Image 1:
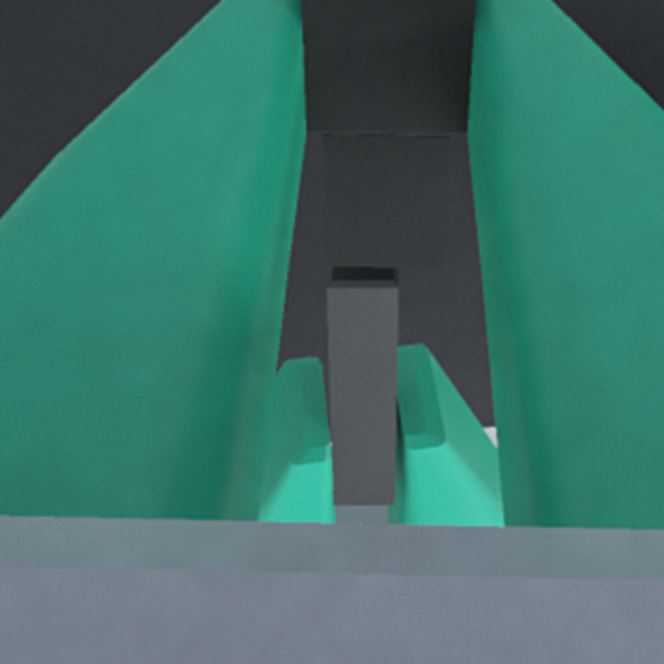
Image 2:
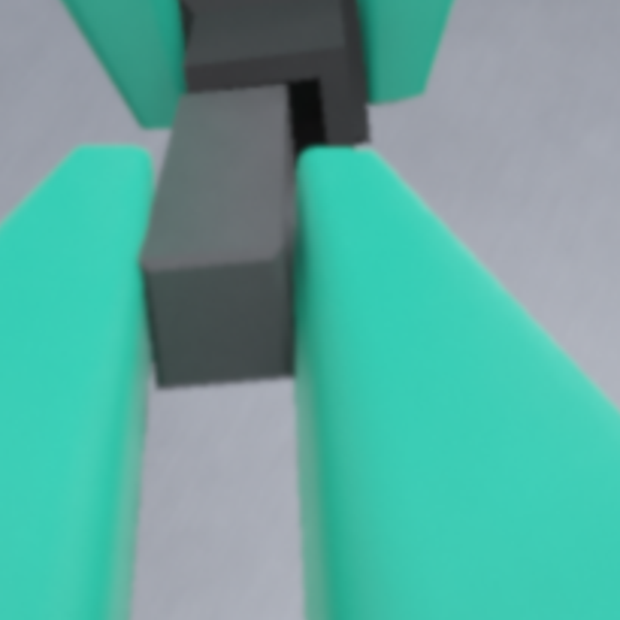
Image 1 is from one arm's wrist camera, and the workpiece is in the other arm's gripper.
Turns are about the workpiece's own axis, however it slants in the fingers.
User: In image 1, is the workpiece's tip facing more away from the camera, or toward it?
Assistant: Toward
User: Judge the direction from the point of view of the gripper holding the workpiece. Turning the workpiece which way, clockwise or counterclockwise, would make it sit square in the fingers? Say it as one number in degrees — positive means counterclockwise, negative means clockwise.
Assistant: -7
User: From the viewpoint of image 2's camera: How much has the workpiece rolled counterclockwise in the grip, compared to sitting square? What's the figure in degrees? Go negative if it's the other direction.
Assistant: 7
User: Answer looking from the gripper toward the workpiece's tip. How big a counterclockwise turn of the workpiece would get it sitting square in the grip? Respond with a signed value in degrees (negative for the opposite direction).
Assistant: -7
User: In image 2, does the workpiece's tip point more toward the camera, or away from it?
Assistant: Away
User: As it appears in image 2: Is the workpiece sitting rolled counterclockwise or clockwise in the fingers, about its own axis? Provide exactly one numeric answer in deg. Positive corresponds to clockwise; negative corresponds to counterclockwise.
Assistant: -7
